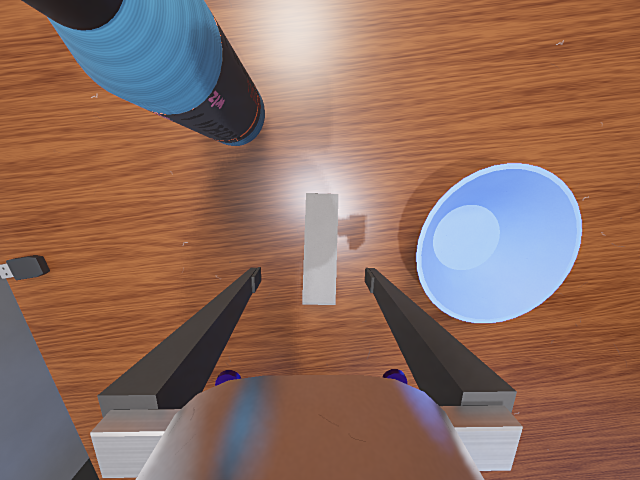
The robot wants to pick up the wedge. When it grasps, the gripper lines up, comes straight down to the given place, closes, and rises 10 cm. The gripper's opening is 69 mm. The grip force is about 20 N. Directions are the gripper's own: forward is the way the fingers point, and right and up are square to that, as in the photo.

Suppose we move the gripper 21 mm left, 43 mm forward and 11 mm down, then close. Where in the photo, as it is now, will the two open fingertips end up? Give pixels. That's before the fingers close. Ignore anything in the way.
(248, 266) and (328, 267)

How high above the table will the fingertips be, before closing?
12 mm

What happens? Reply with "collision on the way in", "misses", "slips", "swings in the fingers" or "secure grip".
collision on the way in
